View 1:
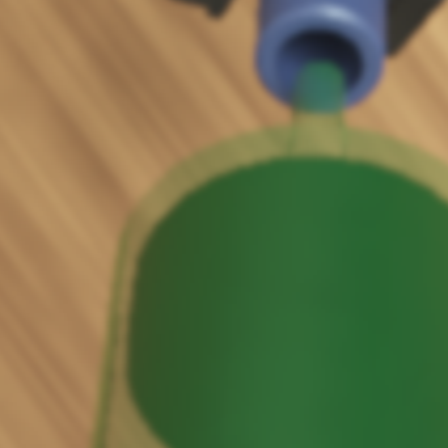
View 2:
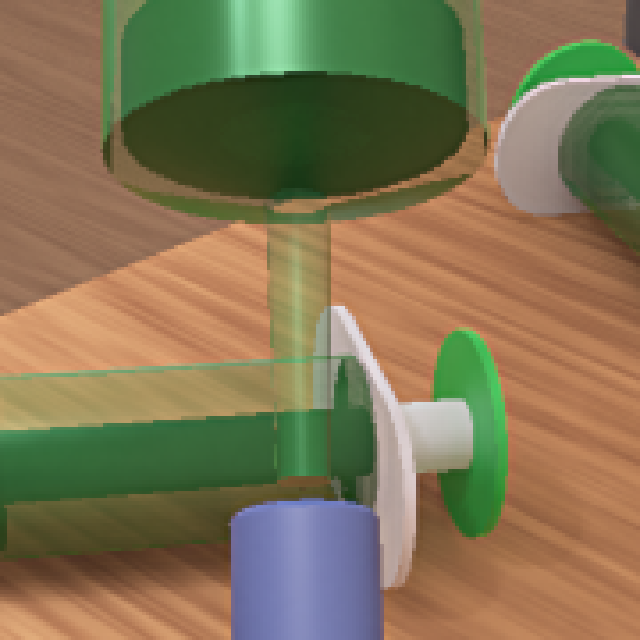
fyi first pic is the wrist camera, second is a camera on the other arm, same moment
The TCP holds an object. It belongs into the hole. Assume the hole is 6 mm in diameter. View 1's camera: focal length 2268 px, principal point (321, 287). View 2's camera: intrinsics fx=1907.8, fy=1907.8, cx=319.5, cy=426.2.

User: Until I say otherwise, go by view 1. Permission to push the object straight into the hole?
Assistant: Yes. It's lined up and straight, so slide it straight in.
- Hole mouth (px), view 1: (319, 65)
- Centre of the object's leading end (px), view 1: (319, 82)
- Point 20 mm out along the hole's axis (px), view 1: (315, 260)
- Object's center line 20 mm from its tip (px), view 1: (314, 281)
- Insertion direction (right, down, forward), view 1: [0.01, -0.65, 0.76]
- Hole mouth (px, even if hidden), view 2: (305, 515)
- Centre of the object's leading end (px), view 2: (304, 481)
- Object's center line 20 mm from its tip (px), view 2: (296, 160)
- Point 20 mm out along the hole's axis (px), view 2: (296, 191)
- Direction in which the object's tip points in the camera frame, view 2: [0.03, 0.97, -0.26]
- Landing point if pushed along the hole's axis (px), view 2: (305, 515)
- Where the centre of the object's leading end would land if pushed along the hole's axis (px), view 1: (319, 65)
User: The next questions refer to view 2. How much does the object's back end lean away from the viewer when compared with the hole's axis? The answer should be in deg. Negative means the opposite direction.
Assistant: 0.0
